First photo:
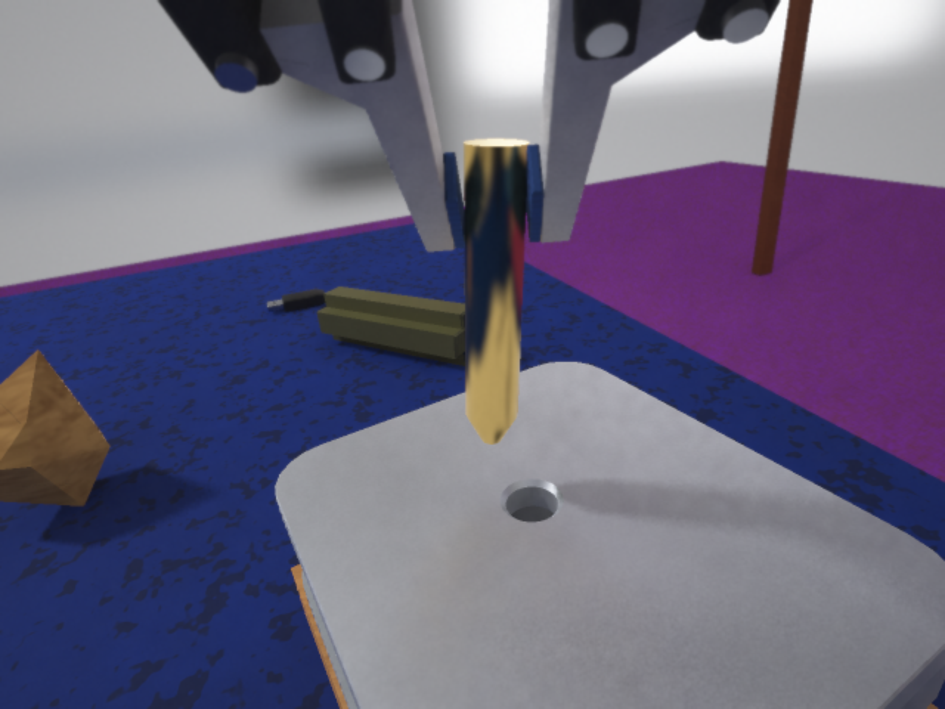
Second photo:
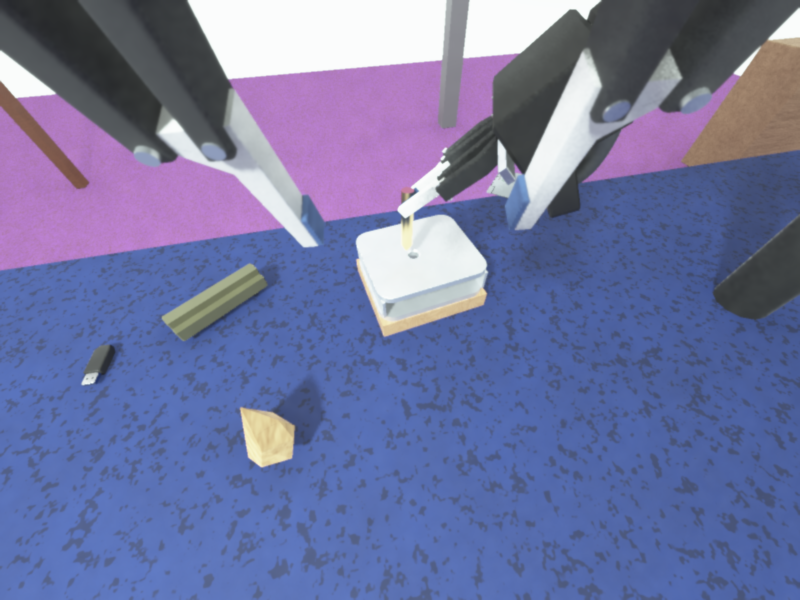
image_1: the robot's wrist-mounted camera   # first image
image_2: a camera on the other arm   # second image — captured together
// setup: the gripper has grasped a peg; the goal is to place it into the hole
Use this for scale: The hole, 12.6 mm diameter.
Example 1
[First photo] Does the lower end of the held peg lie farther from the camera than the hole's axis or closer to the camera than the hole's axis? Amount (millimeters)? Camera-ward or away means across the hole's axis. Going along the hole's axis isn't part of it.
farther, 6 mm
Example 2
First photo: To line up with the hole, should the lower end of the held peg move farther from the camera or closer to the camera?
closer
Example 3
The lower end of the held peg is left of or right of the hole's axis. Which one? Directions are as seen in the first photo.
left
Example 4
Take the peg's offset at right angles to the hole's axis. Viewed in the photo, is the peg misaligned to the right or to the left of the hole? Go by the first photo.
Left
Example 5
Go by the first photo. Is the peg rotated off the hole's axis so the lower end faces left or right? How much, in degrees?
left, 5°
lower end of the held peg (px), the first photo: (491, 438)
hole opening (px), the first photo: (531, 499)
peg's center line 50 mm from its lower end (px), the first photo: (494, 232)
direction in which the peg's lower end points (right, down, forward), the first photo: [0.00, 0.89, 0.45]
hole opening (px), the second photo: (413, 254)
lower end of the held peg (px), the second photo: (406, 249)
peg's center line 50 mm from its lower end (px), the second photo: (407, 207)
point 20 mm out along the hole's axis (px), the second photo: (413, 240)
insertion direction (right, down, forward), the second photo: [0.02, 0.64, 0.77]
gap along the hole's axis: 14 mm
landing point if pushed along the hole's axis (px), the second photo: (406, 258)
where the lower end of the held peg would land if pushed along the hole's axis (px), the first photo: (495, 484)
